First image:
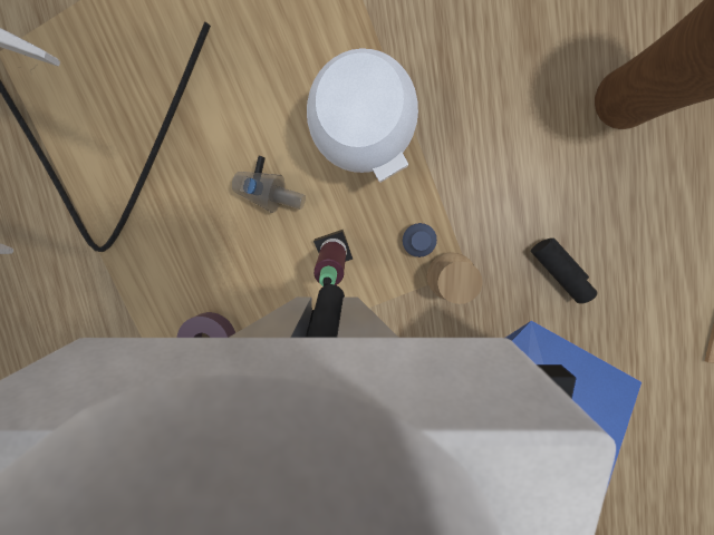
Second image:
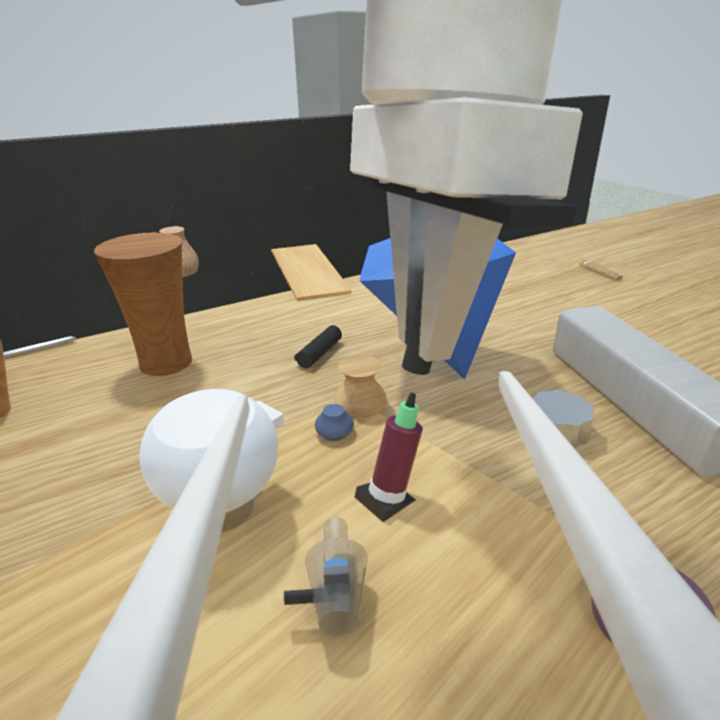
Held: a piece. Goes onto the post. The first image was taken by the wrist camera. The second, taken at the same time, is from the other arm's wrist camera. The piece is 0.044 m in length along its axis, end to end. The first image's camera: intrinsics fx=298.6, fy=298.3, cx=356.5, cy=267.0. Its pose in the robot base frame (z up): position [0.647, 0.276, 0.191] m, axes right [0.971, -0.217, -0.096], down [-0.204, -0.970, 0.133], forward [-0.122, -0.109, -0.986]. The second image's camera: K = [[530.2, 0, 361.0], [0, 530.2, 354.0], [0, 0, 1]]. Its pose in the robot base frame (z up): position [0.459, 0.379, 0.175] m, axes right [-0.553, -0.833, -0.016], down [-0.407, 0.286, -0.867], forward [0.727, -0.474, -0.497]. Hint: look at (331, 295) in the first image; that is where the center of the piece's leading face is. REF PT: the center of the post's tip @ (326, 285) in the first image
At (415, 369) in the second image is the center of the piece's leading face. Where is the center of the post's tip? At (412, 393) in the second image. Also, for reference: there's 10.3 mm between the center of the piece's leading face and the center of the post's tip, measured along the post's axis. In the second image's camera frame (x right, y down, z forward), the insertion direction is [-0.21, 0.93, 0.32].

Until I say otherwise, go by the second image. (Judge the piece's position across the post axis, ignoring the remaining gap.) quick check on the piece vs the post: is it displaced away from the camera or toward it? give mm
away from the camera, 3.0 mm
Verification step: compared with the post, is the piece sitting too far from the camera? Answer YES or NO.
YES
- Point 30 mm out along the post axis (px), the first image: (319, 318)
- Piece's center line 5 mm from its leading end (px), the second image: (418, 359)
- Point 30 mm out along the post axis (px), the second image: (429, 330)
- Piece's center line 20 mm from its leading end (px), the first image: (327, 319)
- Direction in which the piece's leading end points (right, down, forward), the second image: [-0.21, 0.93, 0.32]
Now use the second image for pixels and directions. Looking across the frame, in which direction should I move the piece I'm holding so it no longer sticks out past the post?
To the right.
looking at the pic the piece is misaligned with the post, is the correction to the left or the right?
to the right
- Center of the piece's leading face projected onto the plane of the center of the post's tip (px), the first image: (332, 286)
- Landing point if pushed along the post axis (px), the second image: (409, 390)
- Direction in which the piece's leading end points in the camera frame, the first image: [0.00, -0.40, 0.92]
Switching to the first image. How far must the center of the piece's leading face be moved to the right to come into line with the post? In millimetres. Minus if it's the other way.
-3.4
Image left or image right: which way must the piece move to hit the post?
Image left
